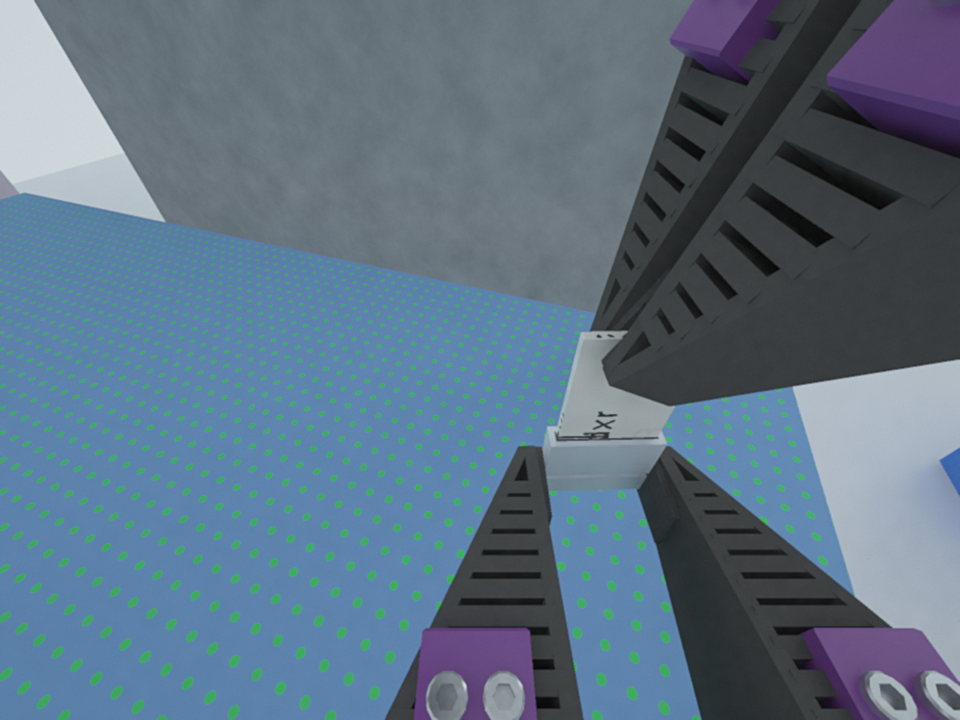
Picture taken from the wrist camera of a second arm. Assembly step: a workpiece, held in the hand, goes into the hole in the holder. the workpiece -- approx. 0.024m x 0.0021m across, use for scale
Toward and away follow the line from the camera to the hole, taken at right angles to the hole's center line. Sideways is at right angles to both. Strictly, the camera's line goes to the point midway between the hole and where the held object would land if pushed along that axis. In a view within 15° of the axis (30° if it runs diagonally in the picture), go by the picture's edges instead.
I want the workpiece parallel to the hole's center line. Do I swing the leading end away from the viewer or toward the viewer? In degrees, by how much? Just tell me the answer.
0 degrees

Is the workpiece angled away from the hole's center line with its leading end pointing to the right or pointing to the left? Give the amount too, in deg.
0 degrees
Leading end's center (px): [606, 434]
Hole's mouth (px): [606, 435]
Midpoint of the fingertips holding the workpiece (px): [627, 367]
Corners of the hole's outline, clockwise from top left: [554, 431], [654, 429], [659, 439], [556, 441]
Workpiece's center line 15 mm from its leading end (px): [623, 394]
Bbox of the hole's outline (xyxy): [554, 429, 659, 441]
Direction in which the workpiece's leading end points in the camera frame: [0.00, 0.71, 0.70]

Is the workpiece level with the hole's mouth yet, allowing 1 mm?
Yes
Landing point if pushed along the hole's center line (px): [606, 435]
